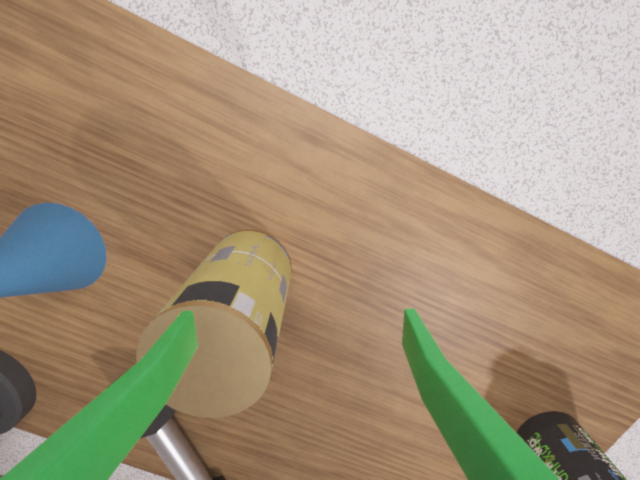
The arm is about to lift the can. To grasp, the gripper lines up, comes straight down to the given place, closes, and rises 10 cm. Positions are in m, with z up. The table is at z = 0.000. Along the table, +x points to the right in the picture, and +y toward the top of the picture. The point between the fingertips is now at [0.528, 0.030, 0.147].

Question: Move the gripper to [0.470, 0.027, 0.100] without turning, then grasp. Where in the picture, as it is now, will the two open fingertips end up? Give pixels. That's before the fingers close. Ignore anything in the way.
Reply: [115, 282] and [270, 281]

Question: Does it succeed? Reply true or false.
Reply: false

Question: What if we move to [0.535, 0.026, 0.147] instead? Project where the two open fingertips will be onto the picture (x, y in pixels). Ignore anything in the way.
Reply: [213, 339] and [418, 337]

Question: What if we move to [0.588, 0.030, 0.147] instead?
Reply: [349, 330] and [558, 328]

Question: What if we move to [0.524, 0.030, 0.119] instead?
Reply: [206, 296] and [380, 294]

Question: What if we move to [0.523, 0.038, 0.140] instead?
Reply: [185, 303] and [387, 302]
